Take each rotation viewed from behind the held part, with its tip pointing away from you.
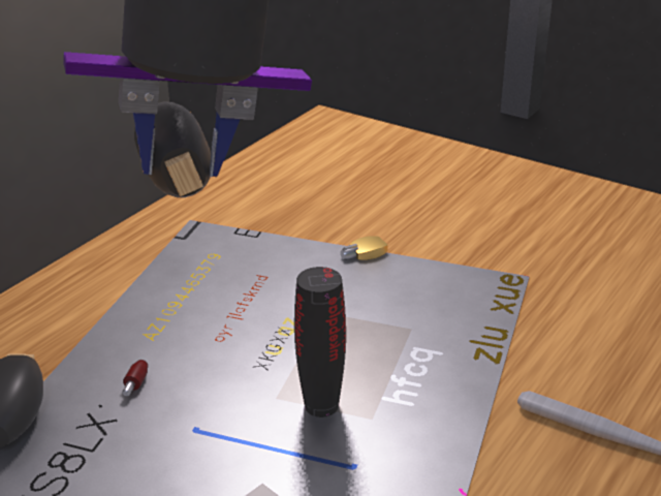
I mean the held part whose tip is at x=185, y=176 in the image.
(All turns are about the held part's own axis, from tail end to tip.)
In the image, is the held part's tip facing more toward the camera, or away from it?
toward

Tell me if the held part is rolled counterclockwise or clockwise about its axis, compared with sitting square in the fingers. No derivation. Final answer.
clockwise

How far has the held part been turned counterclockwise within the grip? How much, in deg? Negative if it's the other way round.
-27
